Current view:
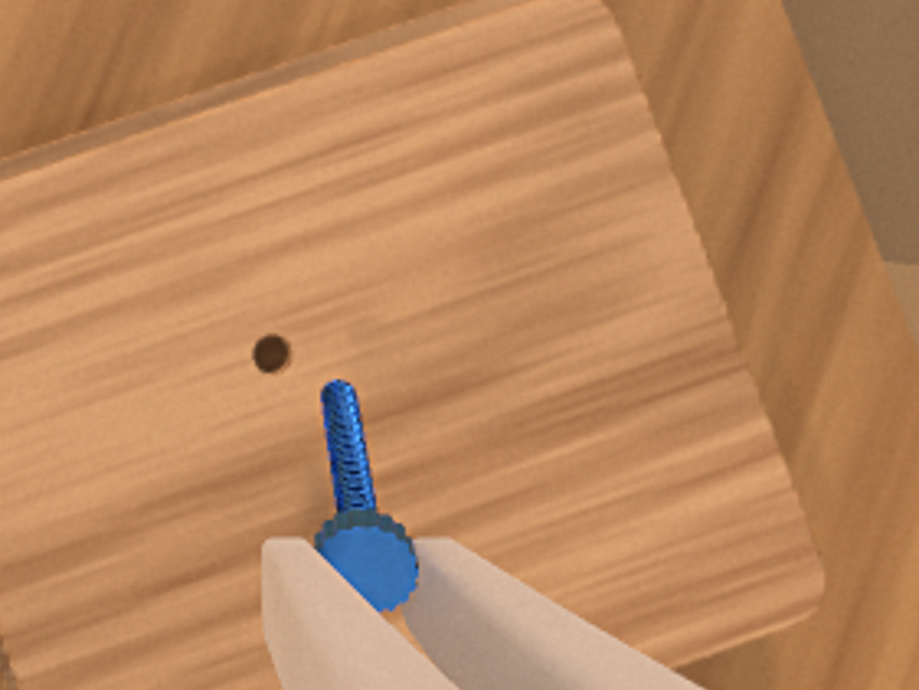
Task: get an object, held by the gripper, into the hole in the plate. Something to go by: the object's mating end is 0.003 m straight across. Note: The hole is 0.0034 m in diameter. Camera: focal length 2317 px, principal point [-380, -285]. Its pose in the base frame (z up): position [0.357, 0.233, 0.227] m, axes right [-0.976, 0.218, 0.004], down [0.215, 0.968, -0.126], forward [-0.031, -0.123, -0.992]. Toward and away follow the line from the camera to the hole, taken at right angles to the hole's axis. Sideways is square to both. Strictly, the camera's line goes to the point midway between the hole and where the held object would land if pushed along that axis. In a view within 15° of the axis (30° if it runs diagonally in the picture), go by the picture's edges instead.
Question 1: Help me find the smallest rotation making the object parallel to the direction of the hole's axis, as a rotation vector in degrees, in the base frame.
[18, -17, 0]
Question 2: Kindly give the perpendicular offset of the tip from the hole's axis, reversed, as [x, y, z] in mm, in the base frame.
[1.4, -1.7, 0.0]
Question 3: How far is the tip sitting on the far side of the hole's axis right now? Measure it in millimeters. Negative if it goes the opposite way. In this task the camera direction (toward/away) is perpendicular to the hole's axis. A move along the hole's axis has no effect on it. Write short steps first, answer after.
Tip at [338, 394], hole at [273, 355]
Gap along the axis ≈ 12.5 mm
Pushed straight in, it lands at [293, 371]
Its miss has a component of 24.9 px farther from the camera
Scale that way ≈ 11.72 px/mm
Offset = 24.9 / 11.72 = 2.1 mm
Answer: 2.1
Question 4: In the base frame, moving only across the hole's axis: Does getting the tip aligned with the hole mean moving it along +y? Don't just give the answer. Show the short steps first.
Move down in the image ≈ -0.4 mm, along [0.64, 0.77, 0.00]
Move farther from the camera ≈ -2.1 mm, along [-0.77, 0.64, 0.00]
y: -0.4 × 0.77 + -2.1 × 0.64 = -1.7 mm
Answer: No
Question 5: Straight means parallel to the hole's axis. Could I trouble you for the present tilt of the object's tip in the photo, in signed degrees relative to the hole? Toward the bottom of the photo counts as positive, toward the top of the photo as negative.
-24°
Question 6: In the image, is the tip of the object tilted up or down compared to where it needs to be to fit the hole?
up
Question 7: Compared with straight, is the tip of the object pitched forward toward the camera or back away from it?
The tip is pitched back away from the camera.
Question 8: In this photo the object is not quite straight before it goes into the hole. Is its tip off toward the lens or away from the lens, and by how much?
Away from the lens, 2°
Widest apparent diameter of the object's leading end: 37 px
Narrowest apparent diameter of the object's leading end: 32 px
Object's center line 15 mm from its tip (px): [354, 497]
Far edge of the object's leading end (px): [354, 403]
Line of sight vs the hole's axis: 17°
